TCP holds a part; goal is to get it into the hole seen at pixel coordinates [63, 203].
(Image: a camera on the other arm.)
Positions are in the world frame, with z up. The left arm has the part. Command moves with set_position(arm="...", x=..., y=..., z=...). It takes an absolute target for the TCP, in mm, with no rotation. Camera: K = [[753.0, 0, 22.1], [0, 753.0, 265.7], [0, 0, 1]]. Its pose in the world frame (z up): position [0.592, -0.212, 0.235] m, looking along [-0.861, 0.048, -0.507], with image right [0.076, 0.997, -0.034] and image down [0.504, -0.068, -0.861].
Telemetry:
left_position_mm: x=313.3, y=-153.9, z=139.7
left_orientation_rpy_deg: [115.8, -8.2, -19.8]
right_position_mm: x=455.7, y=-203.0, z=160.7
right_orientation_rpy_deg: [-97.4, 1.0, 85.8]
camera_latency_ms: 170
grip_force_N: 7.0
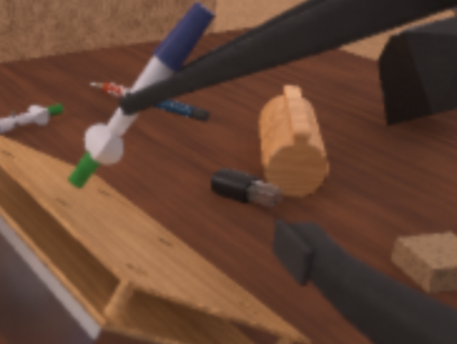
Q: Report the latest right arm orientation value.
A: [-97.4, 1.0, 85.8]

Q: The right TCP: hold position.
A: set_position(arm="right", x=455.7, y=-203.0, z=160.7)
